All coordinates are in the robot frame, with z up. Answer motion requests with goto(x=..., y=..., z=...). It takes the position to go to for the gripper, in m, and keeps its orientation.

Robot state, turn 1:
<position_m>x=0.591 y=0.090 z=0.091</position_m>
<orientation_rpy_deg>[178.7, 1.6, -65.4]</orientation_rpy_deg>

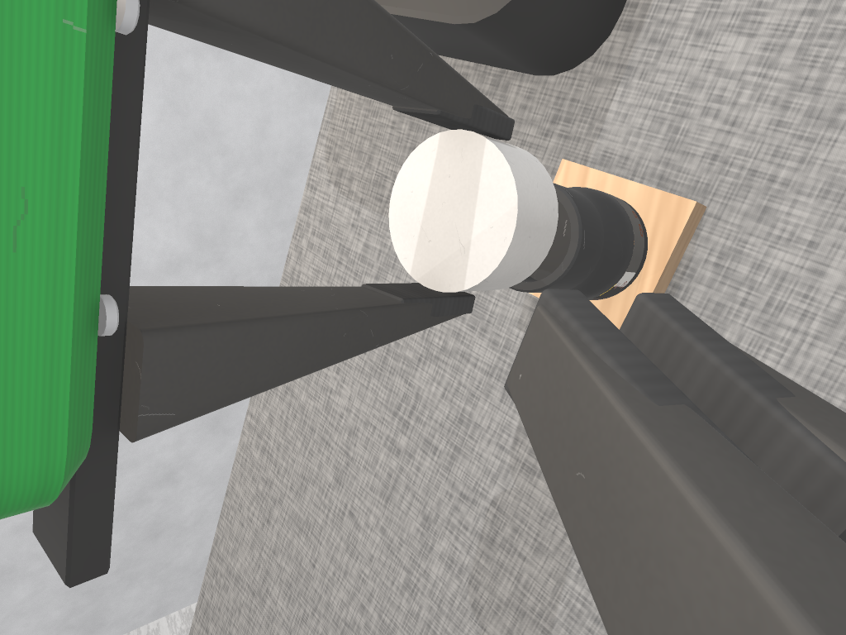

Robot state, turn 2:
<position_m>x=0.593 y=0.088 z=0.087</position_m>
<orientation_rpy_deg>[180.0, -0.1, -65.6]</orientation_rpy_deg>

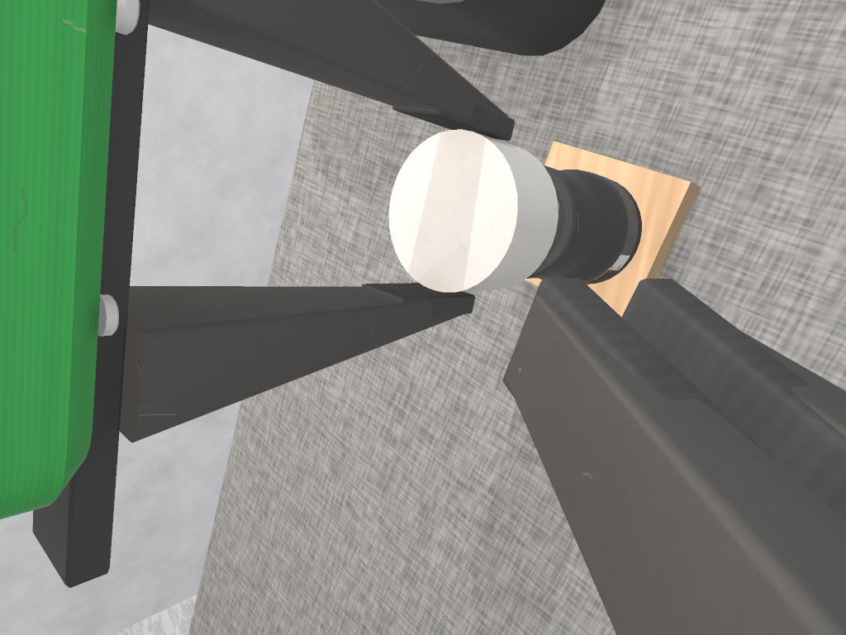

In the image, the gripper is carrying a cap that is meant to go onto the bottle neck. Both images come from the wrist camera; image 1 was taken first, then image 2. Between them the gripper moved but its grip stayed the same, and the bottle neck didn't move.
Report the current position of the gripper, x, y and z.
x=0.593 y=0.088 z=0.087

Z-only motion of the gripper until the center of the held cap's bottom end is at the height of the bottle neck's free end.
goto(x=0.593, y=0.088, z=0.071)

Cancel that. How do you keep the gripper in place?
goto(x=0.593, y=0.088, z=0.087)
